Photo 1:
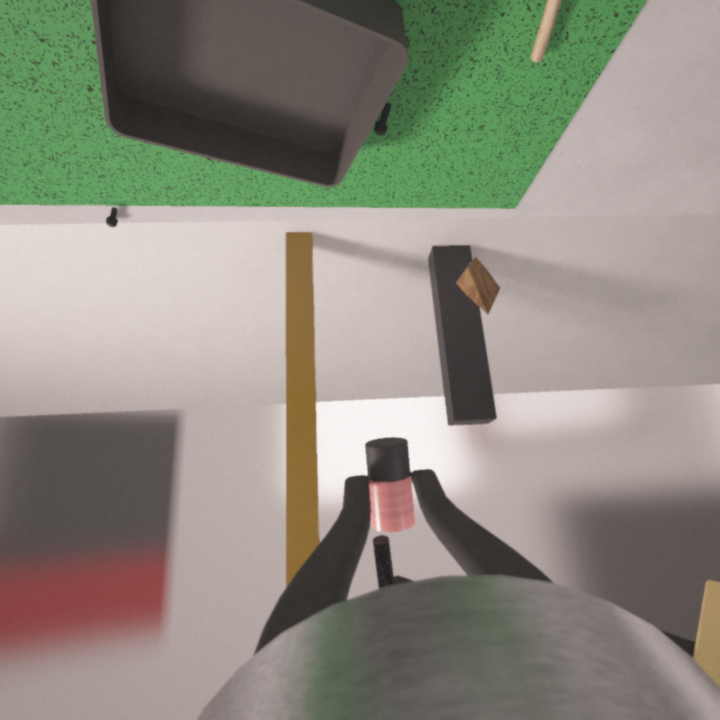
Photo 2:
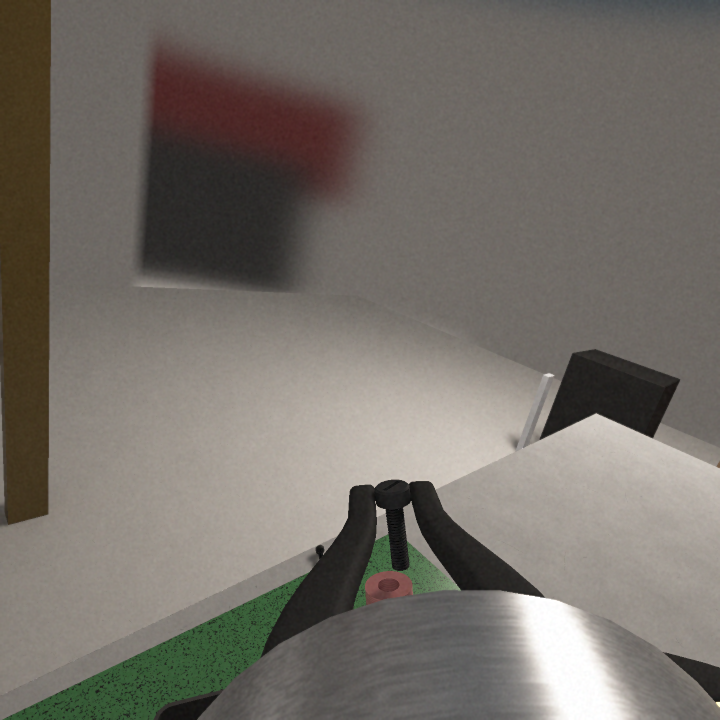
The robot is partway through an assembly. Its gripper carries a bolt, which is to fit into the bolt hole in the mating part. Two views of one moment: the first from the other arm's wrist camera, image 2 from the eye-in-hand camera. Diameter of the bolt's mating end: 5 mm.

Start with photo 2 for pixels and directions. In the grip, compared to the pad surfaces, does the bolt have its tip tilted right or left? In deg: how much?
3 degrees right
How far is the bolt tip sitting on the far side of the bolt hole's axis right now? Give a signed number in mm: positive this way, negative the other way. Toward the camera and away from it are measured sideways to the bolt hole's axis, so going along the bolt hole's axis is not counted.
2
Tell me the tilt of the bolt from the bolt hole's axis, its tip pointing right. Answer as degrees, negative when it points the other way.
3
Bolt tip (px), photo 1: (380, 538)
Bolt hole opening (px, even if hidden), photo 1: (393, 522)
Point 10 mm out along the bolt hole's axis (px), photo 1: (396, 556)
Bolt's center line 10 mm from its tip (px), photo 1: (384, 572)
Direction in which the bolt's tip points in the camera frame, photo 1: [-0.12, -0.99, -0.06]
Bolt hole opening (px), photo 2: (388, 584)
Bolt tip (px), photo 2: (400, 566)
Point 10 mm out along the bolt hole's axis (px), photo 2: (386, 549)
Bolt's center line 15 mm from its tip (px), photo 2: (394, 513)
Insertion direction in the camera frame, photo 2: [0.06, 0.99, 0.10]
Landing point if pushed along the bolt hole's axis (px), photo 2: (401, 579)
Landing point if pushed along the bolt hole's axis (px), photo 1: (379, 526)
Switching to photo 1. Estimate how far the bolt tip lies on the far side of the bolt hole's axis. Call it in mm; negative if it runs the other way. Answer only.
-1
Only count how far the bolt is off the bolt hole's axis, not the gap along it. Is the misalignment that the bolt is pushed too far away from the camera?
No
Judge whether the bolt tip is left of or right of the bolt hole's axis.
Left
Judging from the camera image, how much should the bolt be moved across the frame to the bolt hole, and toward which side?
4 mm toward the right
